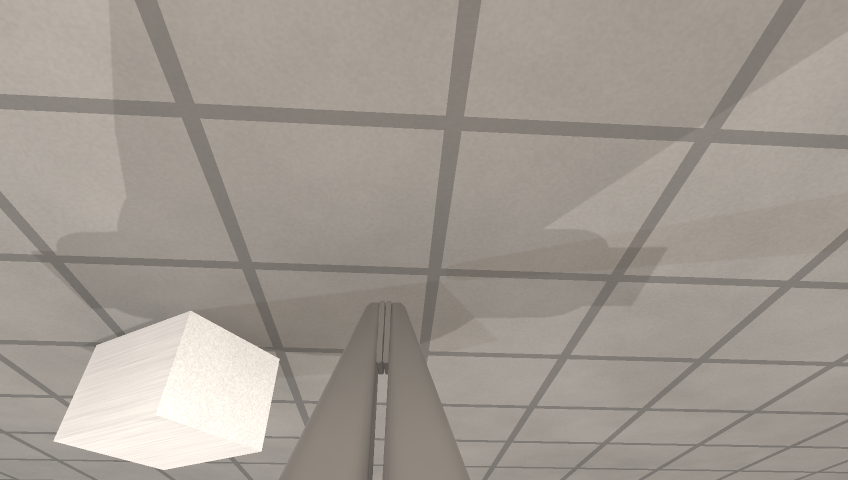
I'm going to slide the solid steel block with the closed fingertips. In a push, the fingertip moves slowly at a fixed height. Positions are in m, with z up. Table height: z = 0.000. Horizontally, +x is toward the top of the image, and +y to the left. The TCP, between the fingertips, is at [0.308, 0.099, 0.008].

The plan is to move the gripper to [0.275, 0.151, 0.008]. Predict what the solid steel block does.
It slides along with almost no turn.
